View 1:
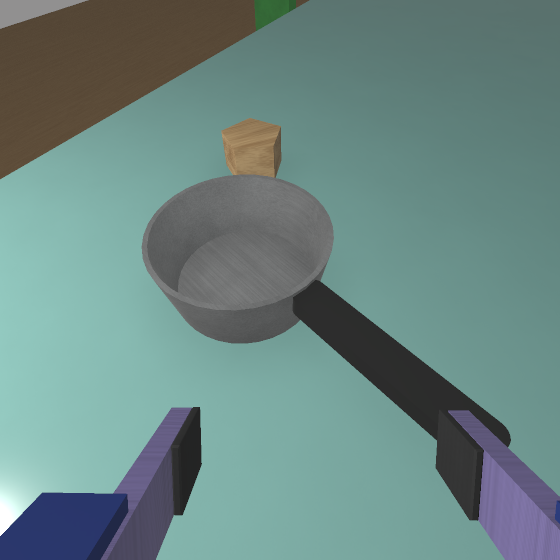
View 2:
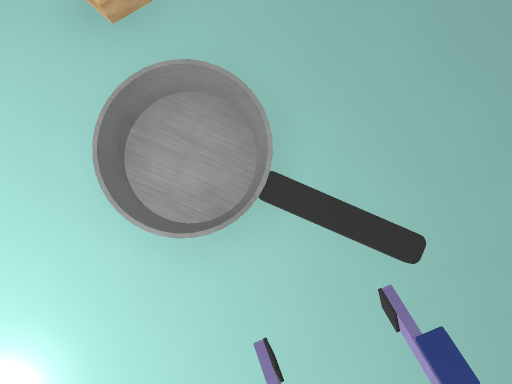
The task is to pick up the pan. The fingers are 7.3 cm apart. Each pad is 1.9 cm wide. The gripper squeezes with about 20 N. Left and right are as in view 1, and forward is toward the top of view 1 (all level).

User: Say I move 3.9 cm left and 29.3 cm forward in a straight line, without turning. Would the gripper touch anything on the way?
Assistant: No
